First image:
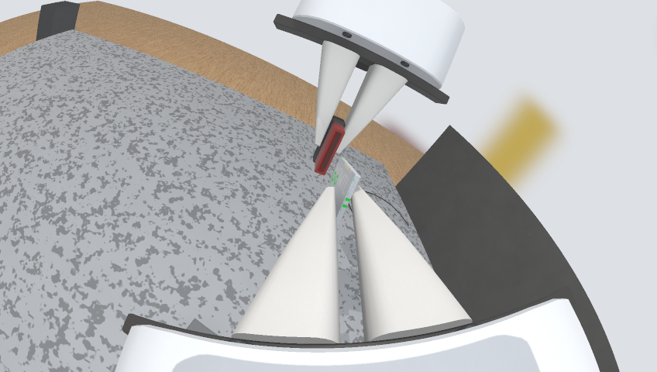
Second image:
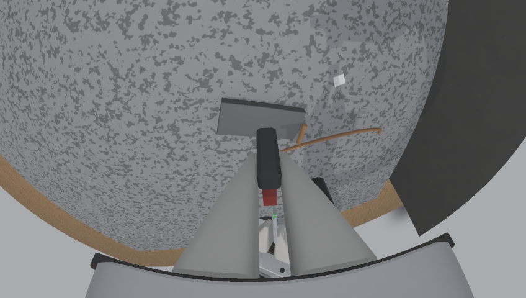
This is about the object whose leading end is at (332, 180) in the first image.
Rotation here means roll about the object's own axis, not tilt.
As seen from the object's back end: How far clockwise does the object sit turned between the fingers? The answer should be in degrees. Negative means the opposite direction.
27

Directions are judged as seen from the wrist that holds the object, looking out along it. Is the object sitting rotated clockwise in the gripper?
Yes

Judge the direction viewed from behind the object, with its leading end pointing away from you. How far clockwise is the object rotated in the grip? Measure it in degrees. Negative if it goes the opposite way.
27
